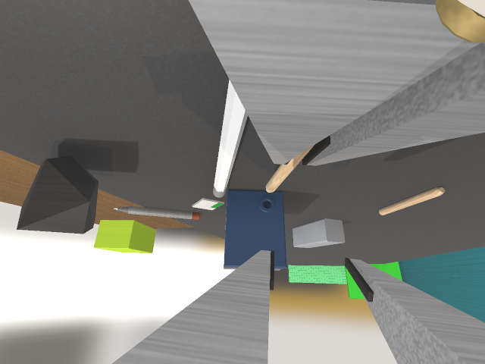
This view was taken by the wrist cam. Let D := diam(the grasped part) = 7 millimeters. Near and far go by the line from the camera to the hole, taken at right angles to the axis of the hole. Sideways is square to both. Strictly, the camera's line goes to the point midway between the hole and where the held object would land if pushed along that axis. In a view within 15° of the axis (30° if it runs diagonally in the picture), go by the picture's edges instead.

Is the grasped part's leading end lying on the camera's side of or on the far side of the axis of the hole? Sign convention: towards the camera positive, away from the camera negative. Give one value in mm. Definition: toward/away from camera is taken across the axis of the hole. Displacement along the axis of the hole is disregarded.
2.5
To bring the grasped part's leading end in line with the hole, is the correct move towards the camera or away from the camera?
Away
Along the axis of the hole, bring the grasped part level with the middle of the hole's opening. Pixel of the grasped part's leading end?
(262, 204)
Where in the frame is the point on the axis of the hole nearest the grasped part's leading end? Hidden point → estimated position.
(275, 189)
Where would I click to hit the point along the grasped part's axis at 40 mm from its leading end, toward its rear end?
(288, 164)
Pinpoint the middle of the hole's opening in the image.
(267, 204)
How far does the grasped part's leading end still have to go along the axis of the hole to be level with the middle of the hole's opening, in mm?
Can't tell exactly at this size: about 23 to 44 mm. A closer look would settle it.
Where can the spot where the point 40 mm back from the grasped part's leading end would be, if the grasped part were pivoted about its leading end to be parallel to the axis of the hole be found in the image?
(280, 164)
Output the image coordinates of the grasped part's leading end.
(269, 189)
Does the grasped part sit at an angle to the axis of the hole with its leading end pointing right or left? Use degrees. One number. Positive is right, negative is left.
-6
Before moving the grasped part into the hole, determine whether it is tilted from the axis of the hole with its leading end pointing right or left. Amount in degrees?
Left, 6 degrees
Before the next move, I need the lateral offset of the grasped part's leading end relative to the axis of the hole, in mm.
4.4 mm
